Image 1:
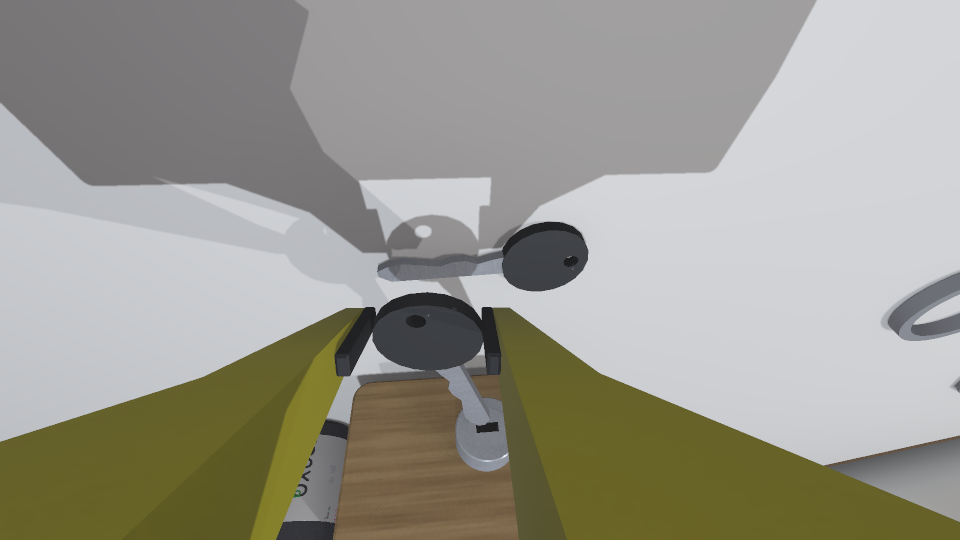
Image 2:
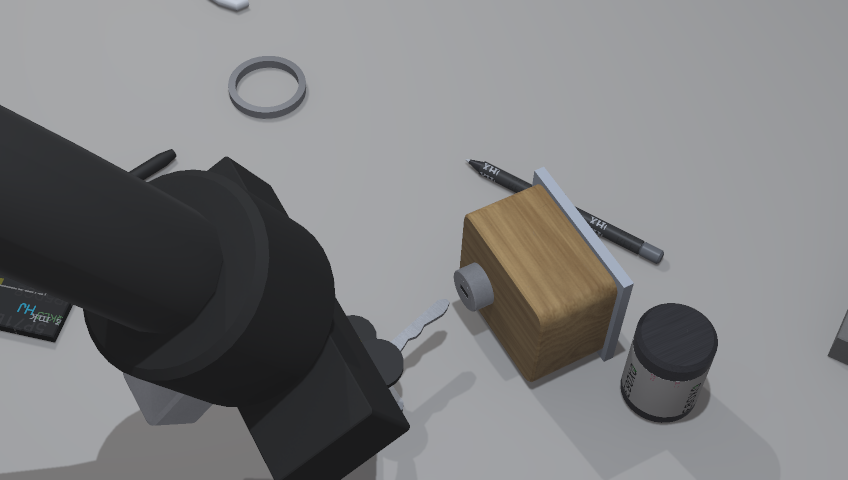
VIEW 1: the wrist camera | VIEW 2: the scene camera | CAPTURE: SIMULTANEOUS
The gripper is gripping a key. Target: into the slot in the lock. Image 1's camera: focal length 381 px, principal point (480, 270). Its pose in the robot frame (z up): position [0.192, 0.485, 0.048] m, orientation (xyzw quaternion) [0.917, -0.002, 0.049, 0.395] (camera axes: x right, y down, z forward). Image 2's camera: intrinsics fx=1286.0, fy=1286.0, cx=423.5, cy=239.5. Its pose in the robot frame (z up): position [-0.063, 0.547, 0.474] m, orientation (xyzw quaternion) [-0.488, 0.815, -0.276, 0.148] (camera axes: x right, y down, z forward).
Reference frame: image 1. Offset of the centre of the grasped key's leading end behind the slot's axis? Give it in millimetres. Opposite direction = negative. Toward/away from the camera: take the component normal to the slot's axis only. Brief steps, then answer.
Image 1: tip at (481, 421), slot at (487, 427)
Image 2: tip at (447, 301), slot at (464, 291)
Let g be the gap along the axis, d the offset away from image 1's camera, and s the offset to the right in image 1
s ≈ -1.9 mm
In image 1 it looks 1.4 mm out along the axis: 0.36 g + 0.93 d + 0.02 s = 1.4
In image 2 it looks 8.4 mm out along the axis: 0.95 g + 0.3 d + 0.09 s = 8.4
Solving: g = 9.7 mm, d = -2.2 mm
Answer: -2.2
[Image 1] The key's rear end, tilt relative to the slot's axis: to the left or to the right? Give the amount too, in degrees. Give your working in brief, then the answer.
Tip at (481, 421)
50 mm back along its center line: (417, 316)
If it were straight, that would be at (491, 317)
The difference has a component of 74.9 px to the left
At about 5.07 px/mm, that's 74.9 / 5.07 = 14.8 mm
Its rear end leans asin(14.8 / 50) = 17° that way, so its tip points to the right
Answer: Left, 17°
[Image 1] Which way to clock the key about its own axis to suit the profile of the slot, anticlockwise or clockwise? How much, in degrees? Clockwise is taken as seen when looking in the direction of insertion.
Anticlockwise, 4°
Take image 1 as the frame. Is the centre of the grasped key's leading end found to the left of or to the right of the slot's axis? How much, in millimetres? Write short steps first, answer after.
Tip at (481, 421), slot at (487, 427)
Gap along the axis ≈ 9.7 mm
Pushed straight in, it lands at (480, 433)
Its miss has a component of 6.1 px to the left
Scale that way ≈ 3.24 px/mm
Offset = 6.1 / 3.24 = 1.9 mm
Answer: Left, 1.9 mm
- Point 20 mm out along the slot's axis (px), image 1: (491, 398)
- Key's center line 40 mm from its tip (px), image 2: (382, 359)
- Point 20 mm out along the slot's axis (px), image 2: (424, 308)
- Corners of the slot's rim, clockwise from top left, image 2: (460, 283), (468, 295), (468, 298), (460, 287)
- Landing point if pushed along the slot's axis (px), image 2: (467, 292)
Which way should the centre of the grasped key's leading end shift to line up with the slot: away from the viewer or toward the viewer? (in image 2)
Away
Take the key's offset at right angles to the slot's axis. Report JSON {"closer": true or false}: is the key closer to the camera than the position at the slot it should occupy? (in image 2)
{"closer": true}
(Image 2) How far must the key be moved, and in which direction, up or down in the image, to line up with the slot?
1.1 mm up
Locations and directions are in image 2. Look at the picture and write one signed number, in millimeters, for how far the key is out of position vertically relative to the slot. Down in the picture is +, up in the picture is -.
+1.1 mm
